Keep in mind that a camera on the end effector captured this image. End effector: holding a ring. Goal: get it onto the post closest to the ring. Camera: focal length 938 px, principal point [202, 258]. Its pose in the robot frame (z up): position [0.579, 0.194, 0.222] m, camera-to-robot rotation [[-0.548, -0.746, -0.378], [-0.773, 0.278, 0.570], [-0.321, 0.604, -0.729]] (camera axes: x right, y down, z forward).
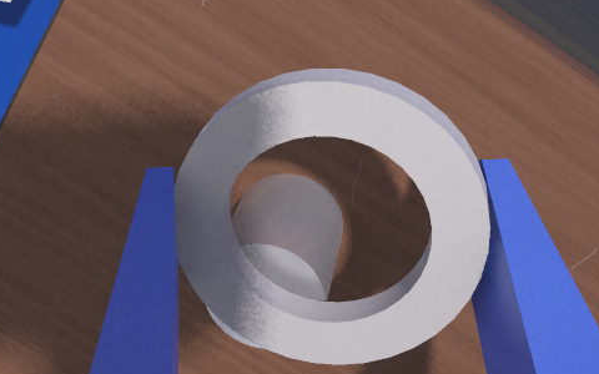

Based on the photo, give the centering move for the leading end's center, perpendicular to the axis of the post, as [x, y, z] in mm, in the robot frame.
[-8.8, 16.2, 3.4]

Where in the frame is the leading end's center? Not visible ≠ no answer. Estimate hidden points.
[328, 215]

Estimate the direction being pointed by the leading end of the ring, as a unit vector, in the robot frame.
[-0.09, 0.17, -0.98]

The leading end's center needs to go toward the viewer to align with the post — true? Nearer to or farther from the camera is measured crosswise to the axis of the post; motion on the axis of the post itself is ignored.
no

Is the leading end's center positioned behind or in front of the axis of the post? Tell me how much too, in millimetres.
in front, 18.0 mm

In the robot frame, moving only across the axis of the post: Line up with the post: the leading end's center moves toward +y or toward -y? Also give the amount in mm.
+y, 16.2 mm

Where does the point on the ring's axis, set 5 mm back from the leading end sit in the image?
[324, 232]

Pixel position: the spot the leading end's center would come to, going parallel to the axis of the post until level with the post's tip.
[331, 207]

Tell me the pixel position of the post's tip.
[263, 298]

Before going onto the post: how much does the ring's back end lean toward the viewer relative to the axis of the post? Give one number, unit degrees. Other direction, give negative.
1

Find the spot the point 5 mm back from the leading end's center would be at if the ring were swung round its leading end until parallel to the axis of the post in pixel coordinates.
[324, 232]

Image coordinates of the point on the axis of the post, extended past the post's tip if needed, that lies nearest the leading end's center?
[260, 307]

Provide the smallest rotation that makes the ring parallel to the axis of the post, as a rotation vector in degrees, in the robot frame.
[-1, 0, 0]

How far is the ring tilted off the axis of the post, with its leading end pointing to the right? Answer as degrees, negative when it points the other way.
0

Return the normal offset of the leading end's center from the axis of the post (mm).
18.8 mm

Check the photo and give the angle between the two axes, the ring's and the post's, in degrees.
1 deg
